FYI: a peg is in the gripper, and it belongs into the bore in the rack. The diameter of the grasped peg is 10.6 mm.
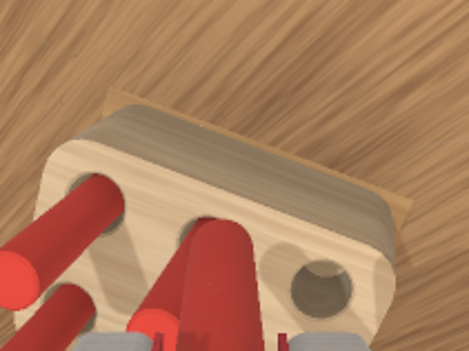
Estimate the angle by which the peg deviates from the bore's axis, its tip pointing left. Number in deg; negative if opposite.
8

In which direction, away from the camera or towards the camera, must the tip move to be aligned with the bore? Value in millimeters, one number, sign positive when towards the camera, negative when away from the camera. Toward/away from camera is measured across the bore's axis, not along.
-17.2

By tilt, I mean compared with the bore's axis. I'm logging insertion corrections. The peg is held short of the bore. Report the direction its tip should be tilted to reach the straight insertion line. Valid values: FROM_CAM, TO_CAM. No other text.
TO_CAM
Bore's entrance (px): (320, 291)
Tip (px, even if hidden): (221, 250)
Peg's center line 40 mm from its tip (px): (220, 339)
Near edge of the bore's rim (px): (330, 262)
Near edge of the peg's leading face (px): (228, 222)
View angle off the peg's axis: 15°
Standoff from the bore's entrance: 41.4 mm
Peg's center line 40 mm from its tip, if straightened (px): (169, 349)
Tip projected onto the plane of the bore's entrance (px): (253, 188)
